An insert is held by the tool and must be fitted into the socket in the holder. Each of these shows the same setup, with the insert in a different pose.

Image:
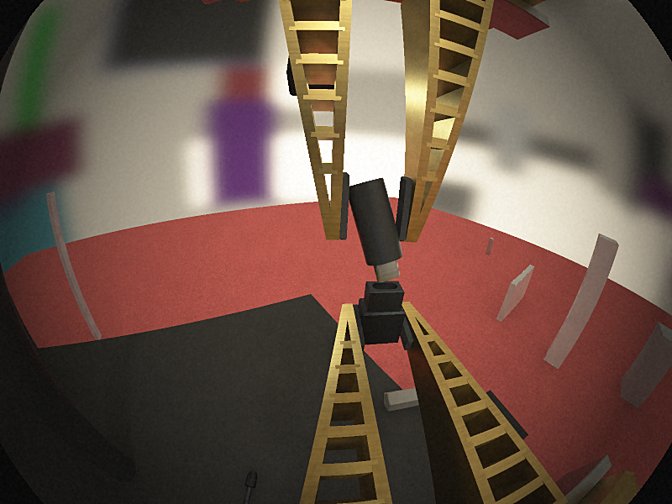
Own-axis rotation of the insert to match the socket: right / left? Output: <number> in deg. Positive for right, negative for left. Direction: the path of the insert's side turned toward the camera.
2
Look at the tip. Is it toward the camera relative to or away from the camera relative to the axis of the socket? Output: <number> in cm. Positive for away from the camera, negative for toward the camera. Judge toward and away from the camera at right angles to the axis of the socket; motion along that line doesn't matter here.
-0.25
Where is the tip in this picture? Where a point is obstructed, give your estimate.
(388, 278)
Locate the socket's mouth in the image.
(385, 285)
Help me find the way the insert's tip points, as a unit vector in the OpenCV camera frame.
[0.28, 0.94, 0.21]

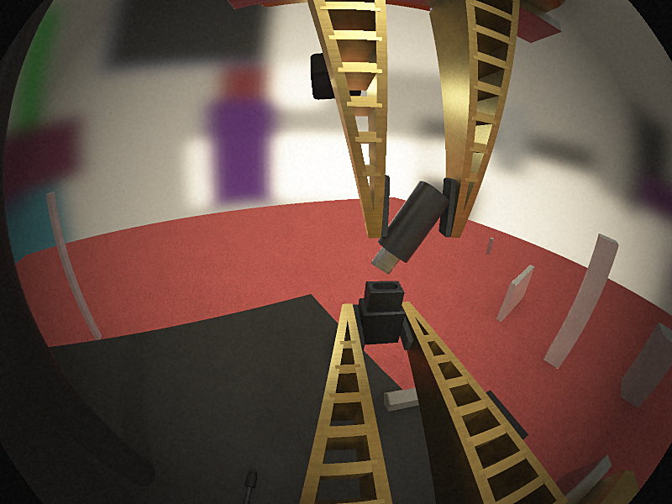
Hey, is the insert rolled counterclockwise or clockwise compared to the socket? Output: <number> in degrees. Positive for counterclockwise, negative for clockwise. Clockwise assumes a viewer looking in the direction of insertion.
-2
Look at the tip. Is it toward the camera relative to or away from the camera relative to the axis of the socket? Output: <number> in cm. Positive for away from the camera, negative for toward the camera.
0.12
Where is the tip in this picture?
(380, 268)
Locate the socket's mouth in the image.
(385, 285)
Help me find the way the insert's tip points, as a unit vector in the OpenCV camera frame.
[-0.55, 0.80, 0.24]
